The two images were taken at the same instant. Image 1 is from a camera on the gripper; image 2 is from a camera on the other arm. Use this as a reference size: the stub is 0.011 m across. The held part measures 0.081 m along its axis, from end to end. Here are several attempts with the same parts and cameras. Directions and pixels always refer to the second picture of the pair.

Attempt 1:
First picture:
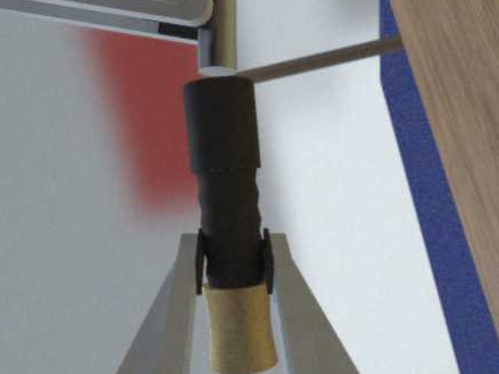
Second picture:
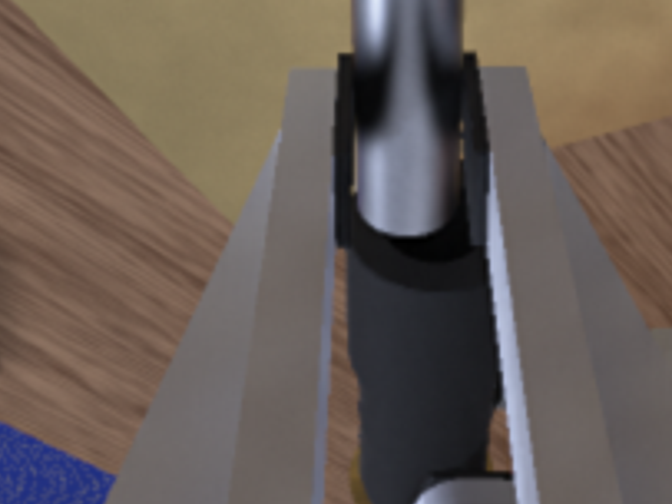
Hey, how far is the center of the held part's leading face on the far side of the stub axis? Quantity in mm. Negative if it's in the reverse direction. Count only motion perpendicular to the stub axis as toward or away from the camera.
1.0

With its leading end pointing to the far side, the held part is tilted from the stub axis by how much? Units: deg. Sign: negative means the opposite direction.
-5

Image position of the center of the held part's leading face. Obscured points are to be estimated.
(434, 220)

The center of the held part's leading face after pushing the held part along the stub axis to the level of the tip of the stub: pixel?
(435, 192)

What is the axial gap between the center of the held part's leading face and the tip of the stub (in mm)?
4.4 mm

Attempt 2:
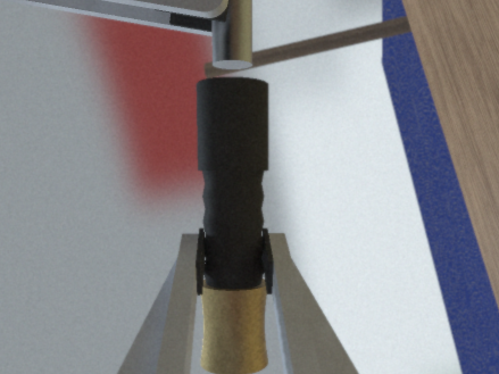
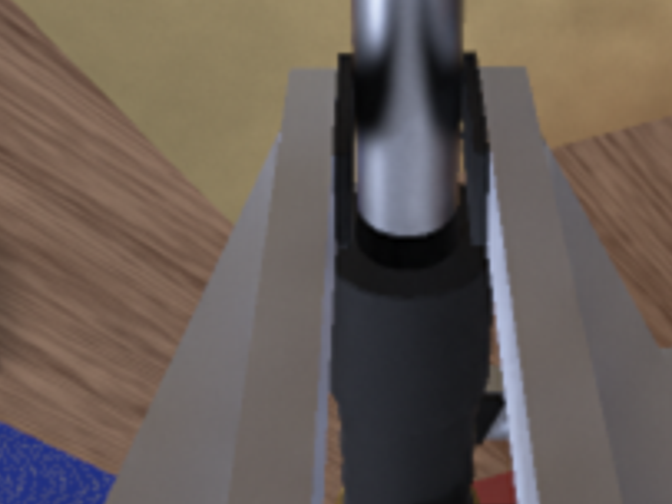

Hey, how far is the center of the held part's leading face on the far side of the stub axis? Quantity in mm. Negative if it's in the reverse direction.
0.0

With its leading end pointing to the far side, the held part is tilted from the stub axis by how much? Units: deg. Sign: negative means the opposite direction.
0

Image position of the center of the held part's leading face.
(407, 230)

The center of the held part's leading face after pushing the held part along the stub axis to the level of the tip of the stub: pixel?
(407, 198)

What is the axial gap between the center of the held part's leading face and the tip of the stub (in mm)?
5.0 mm

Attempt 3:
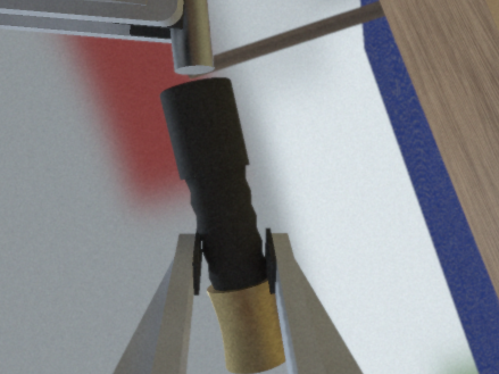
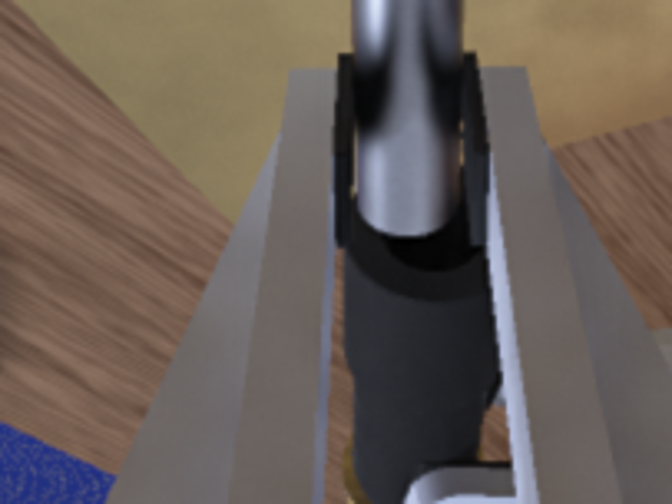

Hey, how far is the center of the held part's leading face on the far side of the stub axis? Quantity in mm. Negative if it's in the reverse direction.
0.6

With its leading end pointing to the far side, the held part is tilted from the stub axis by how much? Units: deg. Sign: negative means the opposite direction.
-7

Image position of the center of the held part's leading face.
(433, 227)

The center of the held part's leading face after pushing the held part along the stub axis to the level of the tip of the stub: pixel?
(433, 195)

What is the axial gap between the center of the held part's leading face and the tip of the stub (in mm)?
5.1 mm

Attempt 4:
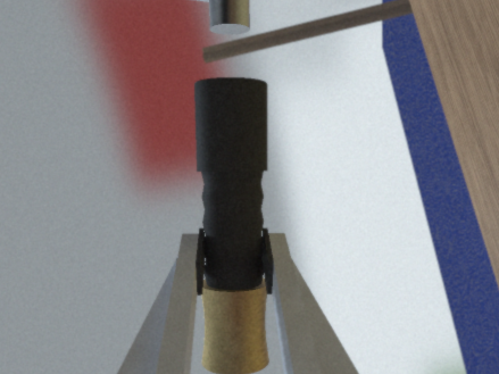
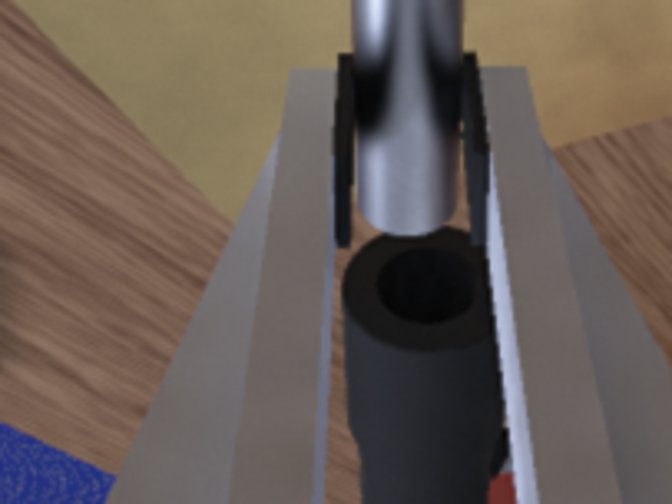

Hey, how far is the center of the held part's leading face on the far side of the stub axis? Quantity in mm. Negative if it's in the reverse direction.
0.6

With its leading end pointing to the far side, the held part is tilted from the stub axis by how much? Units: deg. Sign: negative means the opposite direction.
0

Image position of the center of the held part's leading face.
(427, 284)

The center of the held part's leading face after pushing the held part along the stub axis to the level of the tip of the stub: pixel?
(428, 194)

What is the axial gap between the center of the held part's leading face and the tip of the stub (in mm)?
14.6 mm

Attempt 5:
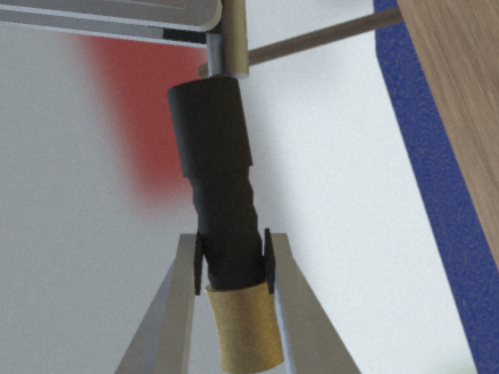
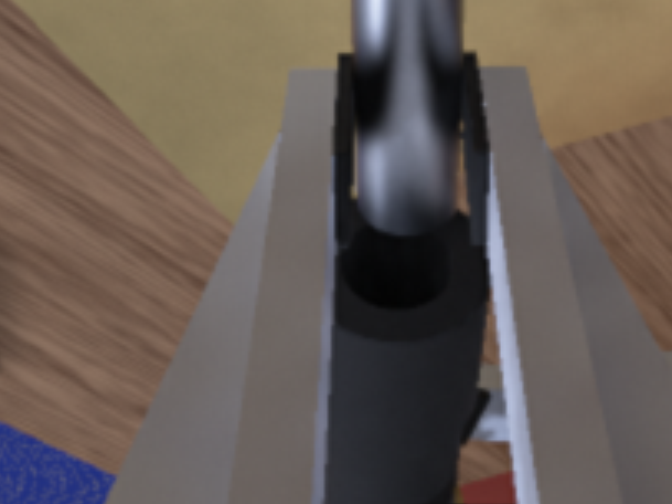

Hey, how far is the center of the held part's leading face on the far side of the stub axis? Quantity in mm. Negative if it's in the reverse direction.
-8.0

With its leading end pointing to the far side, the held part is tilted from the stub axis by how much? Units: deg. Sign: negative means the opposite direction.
-7

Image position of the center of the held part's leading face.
(397, 262)

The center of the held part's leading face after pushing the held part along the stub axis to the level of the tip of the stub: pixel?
(397, 252)

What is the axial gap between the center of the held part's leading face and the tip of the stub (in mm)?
1.5 mm

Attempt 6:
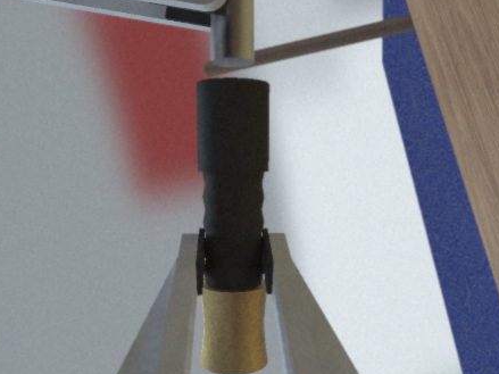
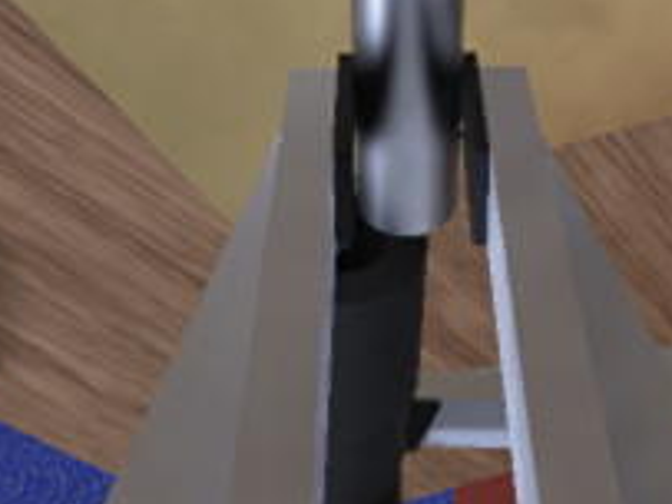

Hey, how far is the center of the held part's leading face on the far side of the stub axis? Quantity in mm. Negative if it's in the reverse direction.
-1.4

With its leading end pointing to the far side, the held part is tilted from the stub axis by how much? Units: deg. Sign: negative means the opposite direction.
1

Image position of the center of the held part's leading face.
(337, 233)

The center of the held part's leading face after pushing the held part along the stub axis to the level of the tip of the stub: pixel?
(336, 210)

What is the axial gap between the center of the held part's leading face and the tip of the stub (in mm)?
3.7 mm
